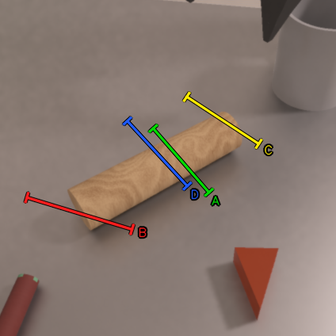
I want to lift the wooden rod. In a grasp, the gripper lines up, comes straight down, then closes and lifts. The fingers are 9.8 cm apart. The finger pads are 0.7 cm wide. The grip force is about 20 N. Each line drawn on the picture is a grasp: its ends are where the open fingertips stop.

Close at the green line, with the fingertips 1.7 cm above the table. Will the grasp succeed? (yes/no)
yes
